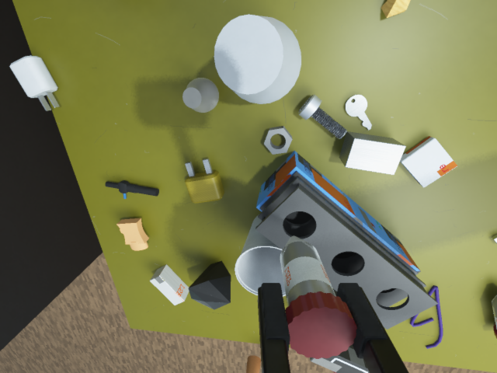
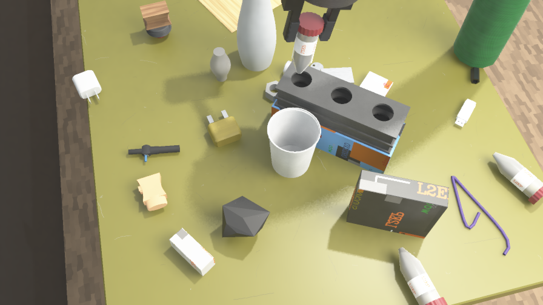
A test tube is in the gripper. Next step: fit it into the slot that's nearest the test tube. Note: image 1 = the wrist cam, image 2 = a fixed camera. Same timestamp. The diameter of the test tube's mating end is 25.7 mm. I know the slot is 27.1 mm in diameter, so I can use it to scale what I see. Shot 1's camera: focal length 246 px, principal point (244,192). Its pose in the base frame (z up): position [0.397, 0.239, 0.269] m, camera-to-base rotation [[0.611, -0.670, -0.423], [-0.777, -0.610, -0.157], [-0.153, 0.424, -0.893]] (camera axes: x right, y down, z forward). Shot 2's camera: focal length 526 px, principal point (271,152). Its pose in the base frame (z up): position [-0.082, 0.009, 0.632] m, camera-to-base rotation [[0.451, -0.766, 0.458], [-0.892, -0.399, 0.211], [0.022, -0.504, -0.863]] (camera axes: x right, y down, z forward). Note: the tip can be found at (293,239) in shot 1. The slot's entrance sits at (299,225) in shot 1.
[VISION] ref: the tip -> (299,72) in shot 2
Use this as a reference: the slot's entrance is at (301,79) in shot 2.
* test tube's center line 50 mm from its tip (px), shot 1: (307,285)
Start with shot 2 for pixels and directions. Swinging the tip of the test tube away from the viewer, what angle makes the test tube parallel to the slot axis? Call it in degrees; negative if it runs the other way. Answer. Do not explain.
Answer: 7
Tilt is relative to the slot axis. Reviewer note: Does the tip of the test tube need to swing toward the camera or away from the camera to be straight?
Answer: The tip needs to swing 7° away from the camera.
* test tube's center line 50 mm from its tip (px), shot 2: (305,42)
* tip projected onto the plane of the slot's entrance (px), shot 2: (298,80)
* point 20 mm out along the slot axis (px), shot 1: (300,240)
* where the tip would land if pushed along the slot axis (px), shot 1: (293,227)
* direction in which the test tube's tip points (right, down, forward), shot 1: [0.04, -0.35, 0.94]
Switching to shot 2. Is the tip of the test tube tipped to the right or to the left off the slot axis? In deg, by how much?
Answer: left, 5°
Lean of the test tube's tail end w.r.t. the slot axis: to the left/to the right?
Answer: right
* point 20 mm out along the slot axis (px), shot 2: (302,69)
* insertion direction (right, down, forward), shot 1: [0.15, -0.42, 0.89]
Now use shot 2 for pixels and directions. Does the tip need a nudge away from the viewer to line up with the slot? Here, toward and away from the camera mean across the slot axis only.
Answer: yes
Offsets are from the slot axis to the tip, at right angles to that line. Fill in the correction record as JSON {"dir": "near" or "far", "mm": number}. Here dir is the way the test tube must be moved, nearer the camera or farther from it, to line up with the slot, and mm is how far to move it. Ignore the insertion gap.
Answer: {"dir": "far", "mm": 3}
